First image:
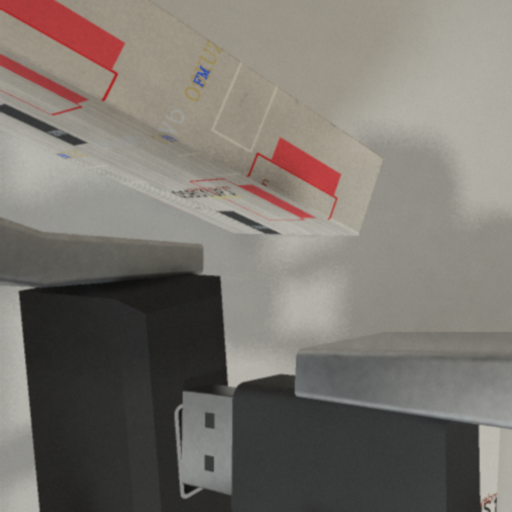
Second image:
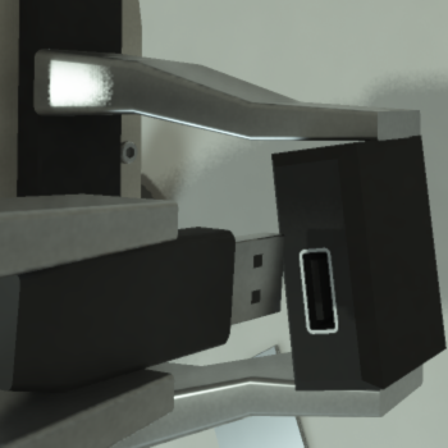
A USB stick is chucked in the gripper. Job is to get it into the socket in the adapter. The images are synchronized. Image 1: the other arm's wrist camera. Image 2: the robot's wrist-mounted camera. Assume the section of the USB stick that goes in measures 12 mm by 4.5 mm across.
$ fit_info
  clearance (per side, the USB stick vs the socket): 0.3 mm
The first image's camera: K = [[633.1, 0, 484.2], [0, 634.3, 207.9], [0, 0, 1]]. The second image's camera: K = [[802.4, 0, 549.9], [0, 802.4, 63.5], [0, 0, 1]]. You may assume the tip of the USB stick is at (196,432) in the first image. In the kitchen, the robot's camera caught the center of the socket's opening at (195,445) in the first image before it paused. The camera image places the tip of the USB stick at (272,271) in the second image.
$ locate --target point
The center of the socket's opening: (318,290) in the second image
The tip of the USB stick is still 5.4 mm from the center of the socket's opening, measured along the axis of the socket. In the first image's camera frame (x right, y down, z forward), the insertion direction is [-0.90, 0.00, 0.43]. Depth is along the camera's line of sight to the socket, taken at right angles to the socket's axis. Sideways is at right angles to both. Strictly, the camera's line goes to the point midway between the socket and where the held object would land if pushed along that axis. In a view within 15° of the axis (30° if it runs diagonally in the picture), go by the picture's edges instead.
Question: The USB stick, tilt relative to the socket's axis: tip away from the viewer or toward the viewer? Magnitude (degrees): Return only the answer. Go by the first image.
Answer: away, 5°
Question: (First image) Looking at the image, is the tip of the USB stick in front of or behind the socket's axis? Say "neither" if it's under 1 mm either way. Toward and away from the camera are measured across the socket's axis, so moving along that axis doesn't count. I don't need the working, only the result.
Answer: in front
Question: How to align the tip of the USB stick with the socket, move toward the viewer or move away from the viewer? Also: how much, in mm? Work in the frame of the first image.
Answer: away, 6 mm
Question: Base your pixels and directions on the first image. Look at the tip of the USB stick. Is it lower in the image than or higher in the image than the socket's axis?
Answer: higher
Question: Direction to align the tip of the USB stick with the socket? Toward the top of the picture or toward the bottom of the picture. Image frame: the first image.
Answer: down
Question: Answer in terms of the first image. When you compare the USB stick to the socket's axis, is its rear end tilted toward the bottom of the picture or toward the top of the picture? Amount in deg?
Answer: up, 1°
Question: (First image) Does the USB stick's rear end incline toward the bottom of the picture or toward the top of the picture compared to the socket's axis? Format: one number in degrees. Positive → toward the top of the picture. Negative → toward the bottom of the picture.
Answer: 1
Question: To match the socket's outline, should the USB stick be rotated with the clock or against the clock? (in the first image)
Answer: against
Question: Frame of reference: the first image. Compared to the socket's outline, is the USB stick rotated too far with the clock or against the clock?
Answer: with
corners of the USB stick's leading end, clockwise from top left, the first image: (181,389), (211,383), (210,473), (180,484)
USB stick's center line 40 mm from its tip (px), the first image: (447,475)
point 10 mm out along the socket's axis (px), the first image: (247,457)
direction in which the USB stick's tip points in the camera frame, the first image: [-0.87, 0.06, 0.49]
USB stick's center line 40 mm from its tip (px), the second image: (15,325)
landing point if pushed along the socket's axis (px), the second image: (294,264)
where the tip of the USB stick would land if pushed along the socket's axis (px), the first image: (168,426)
